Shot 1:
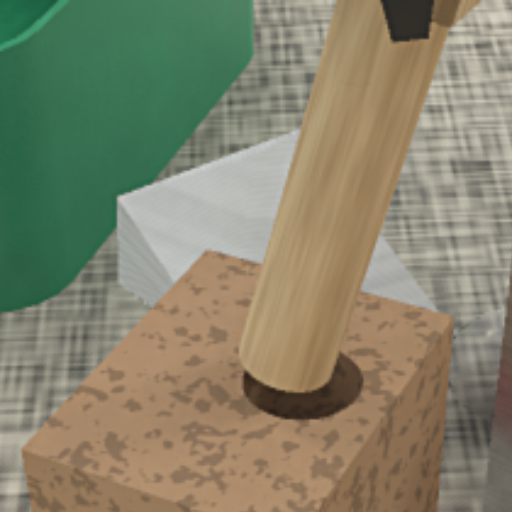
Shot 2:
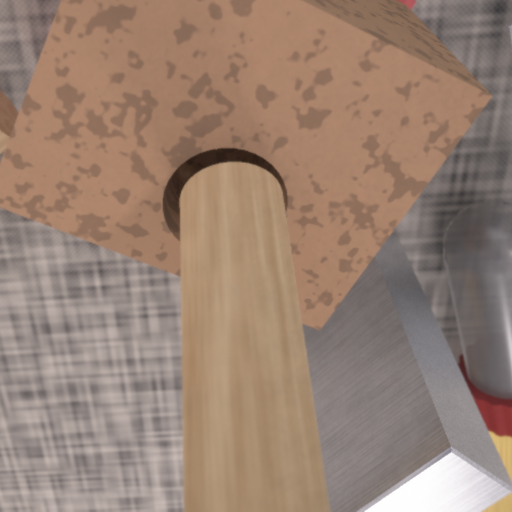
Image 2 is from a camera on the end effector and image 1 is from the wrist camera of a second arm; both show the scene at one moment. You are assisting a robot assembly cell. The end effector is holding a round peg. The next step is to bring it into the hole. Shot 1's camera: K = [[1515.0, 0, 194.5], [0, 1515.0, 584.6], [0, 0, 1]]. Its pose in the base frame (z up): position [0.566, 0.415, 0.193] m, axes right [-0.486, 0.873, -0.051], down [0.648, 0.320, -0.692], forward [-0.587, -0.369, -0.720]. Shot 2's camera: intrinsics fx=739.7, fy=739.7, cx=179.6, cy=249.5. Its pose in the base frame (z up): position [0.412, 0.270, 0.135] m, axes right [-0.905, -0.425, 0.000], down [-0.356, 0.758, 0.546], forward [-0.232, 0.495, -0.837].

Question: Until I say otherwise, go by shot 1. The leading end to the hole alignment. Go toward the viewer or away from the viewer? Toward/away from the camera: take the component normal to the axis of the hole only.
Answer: toward

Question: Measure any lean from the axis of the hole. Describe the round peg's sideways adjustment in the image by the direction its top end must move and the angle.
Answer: Left, 14°

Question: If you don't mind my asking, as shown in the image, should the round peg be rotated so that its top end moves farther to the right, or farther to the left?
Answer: Its top end should move 14° farther to the left.
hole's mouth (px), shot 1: [302, 381]
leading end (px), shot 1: [285, 360]
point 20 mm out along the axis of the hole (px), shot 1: [302, 285]
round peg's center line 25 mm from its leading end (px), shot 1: [323, 239]
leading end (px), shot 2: [231, 201]
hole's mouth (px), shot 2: [224, 205]
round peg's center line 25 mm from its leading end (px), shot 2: [241, 326]
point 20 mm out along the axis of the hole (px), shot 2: [231, 273]
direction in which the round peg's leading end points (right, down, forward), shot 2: [-0.01, -0.74, 0.67]
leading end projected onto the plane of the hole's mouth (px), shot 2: [229, 189]
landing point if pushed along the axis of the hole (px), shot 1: [285, 378]

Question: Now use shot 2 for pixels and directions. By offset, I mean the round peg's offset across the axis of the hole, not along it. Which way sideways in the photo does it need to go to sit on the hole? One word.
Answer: left

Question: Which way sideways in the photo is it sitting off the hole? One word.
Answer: right
